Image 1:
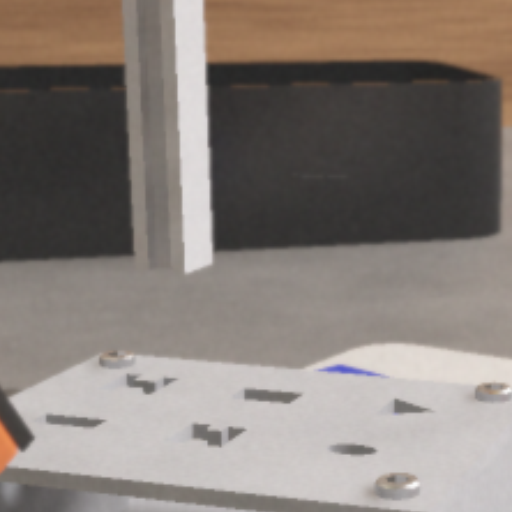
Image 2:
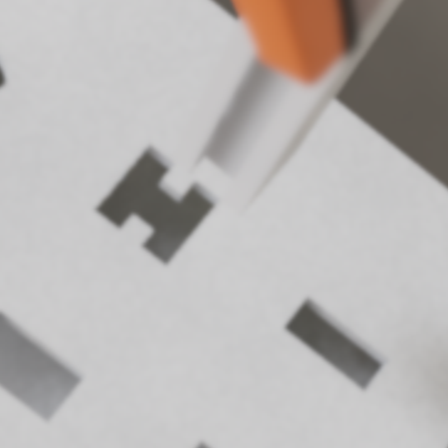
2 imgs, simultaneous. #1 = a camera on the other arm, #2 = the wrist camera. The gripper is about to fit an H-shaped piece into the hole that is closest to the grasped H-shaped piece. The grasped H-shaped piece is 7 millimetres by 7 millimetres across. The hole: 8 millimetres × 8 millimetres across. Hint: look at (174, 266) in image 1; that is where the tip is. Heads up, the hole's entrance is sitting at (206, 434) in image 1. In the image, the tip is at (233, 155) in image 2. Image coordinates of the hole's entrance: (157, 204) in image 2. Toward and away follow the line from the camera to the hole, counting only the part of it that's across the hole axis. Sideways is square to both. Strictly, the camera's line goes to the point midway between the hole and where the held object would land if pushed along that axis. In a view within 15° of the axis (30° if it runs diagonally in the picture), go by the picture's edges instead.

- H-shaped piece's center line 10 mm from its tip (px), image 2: (256, 116)
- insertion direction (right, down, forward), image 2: [-0.32, 0.21, 0.92]
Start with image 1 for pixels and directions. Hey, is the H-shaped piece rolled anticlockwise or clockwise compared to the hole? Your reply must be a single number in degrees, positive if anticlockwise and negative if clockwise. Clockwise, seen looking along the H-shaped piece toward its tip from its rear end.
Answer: -2
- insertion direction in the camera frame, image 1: [-0.01, 0.97, 0.24]
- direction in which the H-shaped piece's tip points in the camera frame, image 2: [-0.32, 0.21, 0.92]
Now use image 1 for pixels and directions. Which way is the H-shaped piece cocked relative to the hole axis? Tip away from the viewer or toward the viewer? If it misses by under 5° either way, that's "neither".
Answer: neither
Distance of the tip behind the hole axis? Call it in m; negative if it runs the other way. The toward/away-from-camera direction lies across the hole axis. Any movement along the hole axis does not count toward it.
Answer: +0.0014
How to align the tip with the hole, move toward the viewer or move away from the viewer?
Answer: toward
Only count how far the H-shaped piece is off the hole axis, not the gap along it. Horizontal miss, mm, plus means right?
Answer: -3.2 mm
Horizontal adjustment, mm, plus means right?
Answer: 3.2 mm
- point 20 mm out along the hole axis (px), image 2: (192, 137)
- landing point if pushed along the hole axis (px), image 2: (190, 227)
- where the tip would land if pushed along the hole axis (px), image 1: (181, 432)
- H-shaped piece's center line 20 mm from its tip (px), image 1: (167, 108)
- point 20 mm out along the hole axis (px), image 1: (200, 284)
